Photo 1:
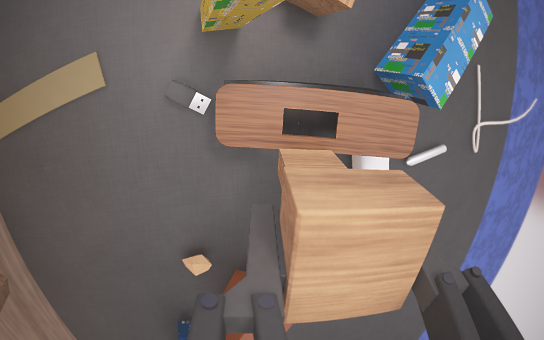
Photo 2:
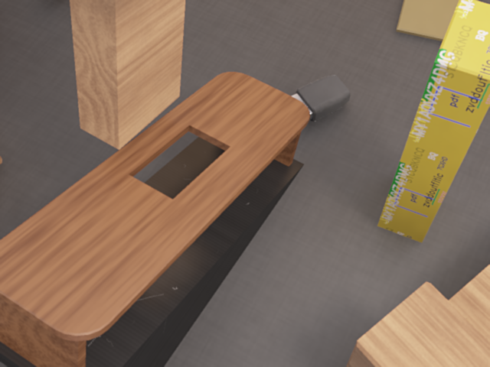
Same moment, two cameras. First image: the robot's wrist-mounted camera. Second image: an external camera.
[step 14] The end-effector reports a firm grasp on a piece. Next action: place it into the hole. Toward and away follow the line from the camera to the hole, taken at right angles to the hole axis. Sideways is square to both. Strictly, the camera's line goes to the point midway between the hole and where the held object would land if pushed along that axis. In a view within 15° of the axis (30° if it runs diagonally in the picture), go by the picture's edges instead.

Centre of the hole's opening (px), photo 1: (310, 123)
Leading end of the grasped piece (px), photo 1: (304, 161)
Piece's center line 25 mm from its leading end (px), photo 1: (313, 177)
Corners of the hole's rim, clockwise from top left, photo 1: (283, 108), (338, 112), (335, 139), (282, 135)
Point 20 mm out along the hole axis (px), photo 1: (314, 131)
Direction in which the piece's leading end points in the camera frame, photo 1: [-0.08, -0.38, 0.92]
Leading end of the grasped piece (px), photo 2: (131, 111)
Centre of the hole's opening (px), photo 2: (181, 159)
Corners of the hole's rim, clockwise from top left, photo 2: (128, 174), (189, 125), (230, 146), (172, 199)
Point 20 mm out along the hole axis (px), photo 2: (189, 111)
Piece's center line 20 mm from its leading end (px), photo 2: (131, 63)
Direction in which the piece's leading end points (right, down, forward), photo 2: [-0.12, 0.66, 0.74]
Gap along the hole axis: 7 mm
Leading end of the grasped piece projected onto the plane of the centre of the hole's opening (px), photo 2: (130, 127)
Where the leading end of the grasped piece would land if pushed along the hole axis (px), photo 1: (303, 157)
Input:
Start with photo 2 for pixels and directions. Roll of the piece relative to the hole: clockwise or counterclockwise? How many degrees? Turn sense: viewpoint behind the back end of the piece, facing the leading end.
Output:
0 deg
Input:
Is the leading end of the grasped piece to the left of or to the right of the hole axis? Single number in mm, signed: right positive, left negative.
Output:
-18
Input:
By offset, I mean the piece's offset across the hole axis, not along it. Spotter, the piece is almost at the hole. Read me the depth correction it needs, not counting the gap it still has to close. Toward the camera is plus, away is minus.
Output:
+14 mm
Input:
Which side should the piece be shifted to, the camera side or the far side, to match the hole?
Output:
The camera side, 14 mm.
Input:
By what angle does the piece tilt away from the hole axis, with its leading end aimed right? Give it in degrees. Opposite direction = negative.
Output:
+3
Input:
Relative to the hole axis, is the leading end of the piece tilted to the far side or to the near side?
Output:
Far side
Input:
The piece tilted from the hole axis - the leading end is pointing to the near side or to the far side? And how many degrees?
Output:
5 deg to the far side
